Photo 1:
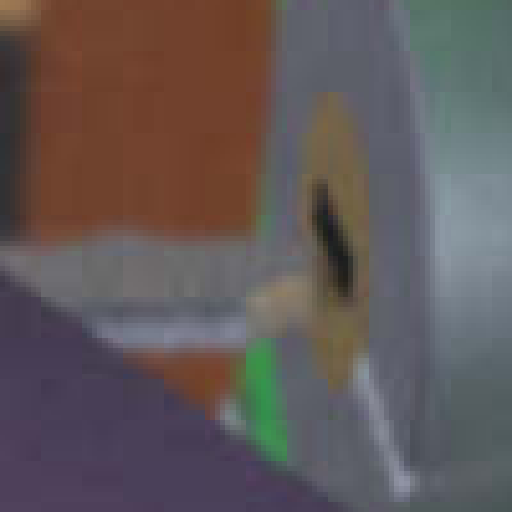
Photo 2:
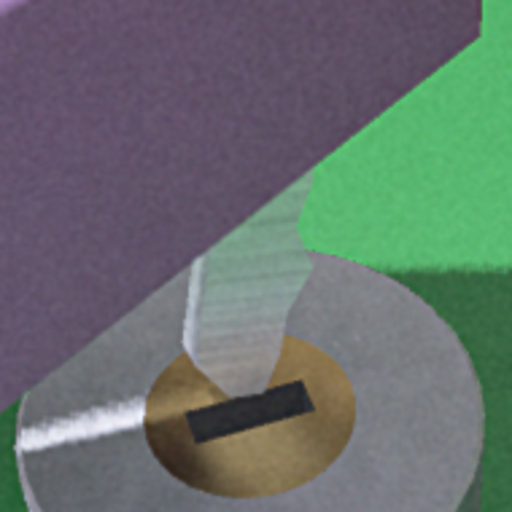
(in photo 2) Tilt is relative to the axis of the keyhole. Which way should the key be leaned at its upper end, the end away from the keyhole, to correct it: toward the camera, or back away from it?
Toward the camera
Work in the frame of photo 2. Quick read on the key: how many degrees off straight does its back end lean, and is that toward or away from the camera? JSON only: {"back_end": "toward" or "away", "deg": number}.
{"back_end": "away", "deg": 12}
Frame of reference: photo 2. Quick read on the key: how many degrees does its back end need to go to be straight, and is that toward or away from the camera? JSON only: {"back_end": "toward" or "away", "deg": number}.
{"back_end": "toward", "deg": 12}
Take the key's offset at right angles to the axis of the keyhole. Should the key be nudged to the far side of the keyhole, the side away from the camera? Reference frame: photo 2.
No
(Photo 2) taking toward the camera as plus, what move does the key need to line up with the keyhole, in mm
+1.9 mm
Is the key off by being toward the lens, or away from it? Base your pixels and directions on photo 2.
Away from the lens, 1.9 mm.
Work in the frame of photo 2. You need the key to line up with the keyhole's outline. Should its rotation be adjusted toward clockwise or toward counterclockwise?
It should be adjusted toward clockwise.
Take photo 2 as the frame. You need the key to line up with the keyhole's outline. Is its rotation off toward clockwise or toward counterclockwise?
It's off toward counterclockwise.
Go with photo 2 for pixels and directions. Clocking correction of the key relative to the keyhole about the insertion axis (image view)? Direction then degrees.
CW 4 deg
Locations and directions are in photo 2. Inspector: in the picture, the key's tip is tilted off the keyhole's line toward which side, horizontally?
Left
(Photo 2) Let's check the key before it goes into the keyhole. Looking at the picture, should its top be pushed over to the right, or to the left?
Left
